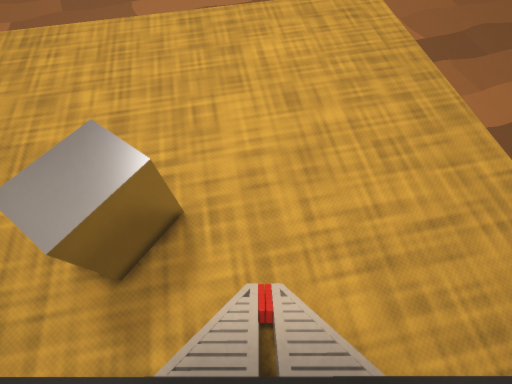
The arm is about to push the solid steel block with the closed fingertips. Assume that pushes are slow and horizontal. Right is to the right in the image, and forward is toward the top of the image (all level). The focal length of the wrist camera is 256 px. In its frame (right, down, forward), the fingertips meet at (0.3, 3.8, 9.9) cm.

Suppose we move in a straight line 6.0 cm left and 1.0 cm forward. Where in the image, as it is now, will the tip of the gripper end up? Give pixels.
(116, 264)

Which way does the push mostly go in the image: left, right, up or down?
left

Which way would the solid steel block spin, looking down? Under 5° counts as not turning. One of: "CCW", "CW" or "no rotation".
CW
